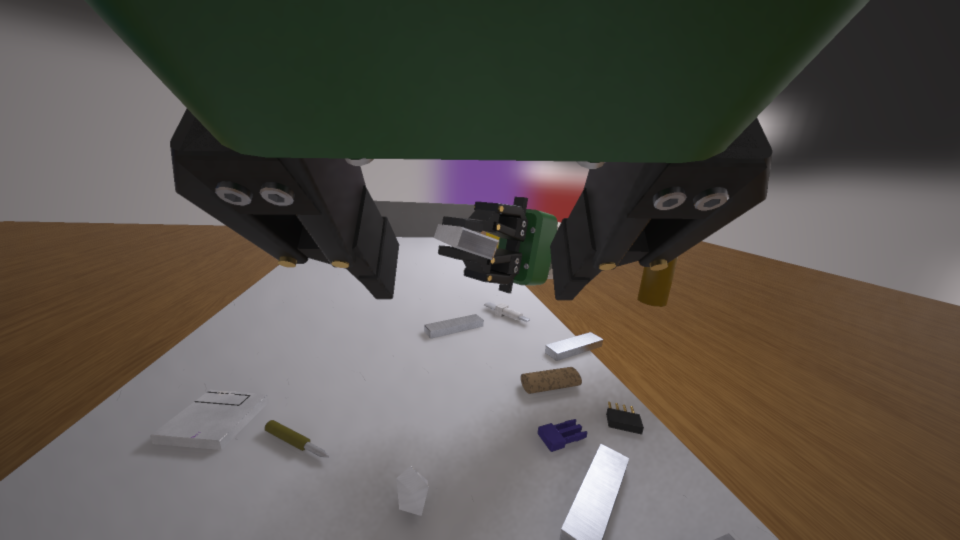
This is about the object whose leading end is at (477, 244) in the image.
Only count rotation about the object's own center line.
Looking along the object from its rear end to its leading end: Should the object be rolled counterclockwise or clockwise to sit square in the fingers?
Clockwise
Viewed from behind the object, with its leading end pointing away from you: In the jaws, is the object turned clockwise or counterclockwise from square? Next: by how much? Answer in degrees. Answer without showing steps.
Counterclockwise, 10.1°
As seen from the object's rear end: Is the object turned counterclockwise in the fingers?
Yes
